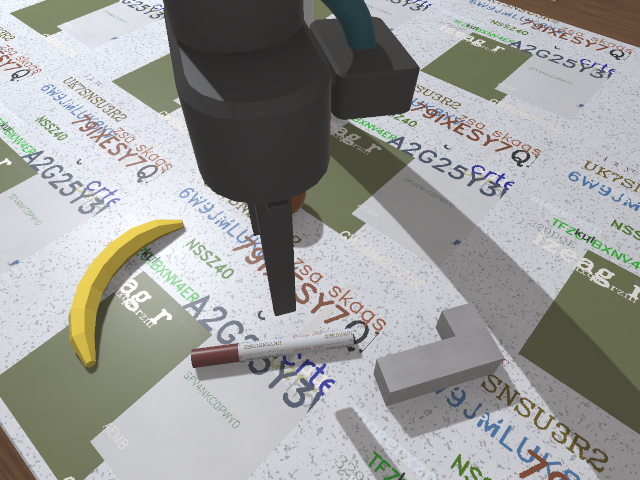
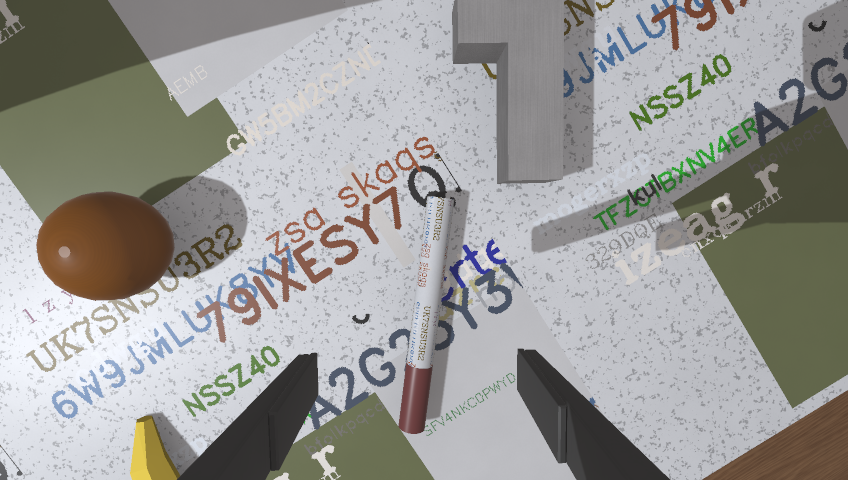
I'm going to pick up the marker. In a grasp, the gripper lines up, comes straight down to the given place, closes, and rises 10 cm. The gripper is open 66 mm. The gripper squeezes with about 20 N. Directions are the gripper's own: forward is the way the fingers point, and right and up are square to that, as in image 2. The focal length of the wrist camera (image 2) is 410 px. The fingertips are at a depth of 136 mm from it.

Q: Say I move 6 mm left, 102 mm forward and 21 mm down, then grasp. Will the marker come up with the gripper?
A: No

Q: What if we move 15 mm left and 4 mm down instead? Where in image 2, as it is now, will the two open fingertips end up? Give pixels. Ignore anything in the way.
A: (272, 385) and (471, 381)

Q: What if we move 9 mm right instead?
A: (346, 372) and (544, 368)

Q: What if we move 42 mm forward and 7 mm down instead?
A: (341, 349) and (493, 346)

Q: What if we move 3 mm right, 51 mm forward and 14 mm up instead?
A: (350, 297) and (495, 294)
